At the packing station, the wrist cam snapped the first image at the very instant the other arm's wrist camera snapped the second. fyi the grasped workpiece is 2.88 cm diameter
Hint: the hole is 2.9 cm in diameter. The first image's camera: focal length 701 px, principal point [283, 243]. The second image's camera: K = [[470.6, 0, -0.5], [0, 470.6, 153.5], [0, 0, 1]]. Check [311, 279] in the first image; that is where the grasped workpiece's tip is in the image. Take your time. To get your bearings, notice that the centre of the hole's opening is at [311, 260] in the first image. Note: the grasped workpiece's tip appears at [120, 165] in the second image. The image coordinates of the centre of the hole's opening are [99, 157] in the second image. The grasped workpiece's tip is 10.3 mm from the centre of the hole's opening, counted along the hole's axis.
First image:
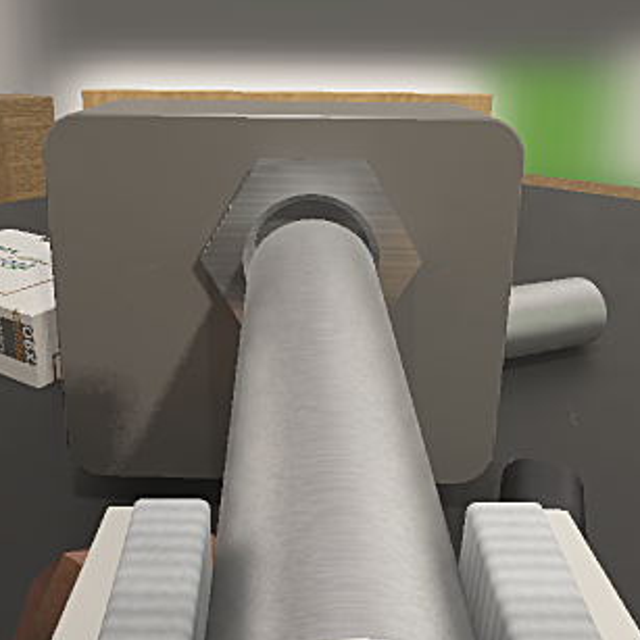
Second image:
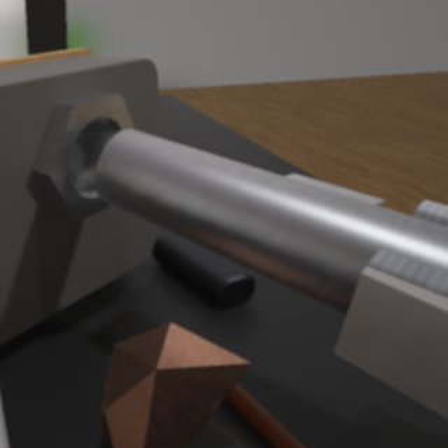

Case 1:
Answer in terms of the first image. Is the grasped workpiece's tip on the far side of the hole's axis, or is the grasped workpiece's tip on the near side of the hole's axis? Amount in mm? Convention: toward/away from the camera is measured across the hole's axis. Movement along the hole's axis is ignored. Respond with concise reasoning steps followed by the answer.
The first image: tip at [311, 279], hole at [311, 260]
The second image: tip at [120, 165], hole at [99, 157]
Let g be the gap along the axis, d the offset away from the first image's camera, and s the offset to the right in the first image
s ≈ -0.1 mm
In the first image it looks 4.1 mm out along the axis: 0.3 g + 0.95 d = 4.1
In the second image it looks 8.3 mm out along the axis: 0.77 g + 0.29 d + 0.57 s = 8.3
Solving: g = 10.5 mm, d = 1.0 mm
=> 1.0 mm to the far side

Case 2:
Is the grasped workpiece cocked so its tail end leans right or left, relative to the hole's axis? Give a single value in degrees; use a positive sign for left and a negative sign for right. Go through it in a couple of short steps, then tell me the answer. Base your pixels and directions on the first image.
Tip at [311, 279]
50 mm back along its center line: [321, 415]
If it were straight, that would be at [316, 382]
The difference has a component of 4.3 px right
At about 6.34 px/mm, that's 4.3 / 6.34 = 0.7 mm
Its tail end leans asin(0.7 / 50) = 1° that way, so its tip points left
=> -1

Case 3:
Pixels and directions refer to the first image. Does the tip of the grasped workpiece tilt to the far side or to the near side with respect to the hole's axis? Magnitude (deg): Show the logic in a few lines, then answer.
If it were straight, the grasped workpiece would be seen about 19° from end-on
It's seen about 26° from end-on
Its tail end leans 26 - 19 = 7° to the far side, so its tip points to the near side
=> 7 degrees to the near side

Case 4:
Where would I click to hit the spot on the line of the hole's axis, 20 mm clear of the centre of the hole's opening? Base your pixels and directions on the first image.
[312, 289]

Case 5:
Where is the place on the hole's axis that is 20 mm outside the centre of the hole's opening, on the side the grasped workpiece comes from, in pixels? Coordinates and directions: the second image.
[141, 168]

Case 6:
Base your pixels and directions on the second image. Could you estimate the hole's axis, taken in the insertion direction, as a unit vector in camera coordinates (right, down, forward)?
[-0.60, -0.19, 0.78]

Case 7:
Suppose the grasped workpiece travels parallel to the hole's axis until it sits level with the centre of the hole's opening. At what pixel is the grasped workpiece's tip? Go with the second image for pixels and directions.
[99, 160]

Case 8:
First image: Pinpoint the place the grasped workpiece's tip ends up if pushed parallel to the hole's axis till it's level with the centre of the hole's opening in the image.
[310, 265]
